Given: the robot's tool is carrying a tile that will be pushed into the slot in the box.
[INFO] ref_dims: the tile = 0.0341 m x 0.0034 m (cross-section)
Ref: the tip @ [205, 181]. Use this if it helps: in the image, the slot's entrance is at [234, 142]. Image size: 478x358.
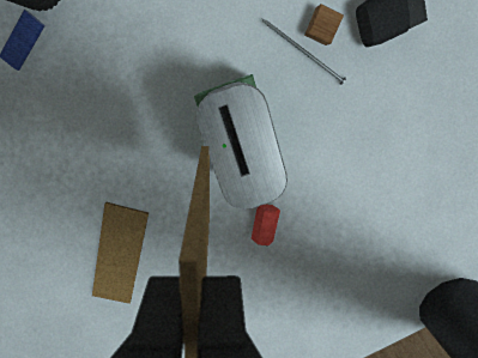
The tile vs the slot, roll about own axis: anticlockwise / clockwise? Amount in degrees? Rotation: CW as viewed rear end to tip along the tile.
Clockwise, 20 degrees
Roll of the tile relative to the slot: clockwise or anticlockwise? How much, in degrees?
Clockwise, 20 degrees
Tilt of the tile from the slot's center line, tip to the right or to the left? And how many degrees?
Left, 1 degree
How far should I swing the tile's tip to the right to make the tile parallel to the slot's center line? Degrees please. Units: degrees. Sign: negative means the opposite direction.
1
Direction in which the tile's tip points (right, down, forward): [-0.05, -0.45, 0.89]
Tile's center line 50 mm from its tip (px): [200, 231]
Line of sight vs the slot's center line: 11 degrees
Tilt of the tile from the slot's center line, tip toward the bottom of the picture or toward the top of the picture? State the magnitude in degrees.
Up, 2 degrees
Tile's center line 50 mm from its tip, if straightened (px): [198, 227]
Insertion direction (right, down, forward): [-0.04, -0.43, 0.90]
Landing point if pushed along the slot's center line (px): [207, 174]
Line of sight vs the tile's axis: 19 degrees
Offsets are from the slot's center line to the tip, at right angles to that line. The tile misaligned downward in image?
Yes
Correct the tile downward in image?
No
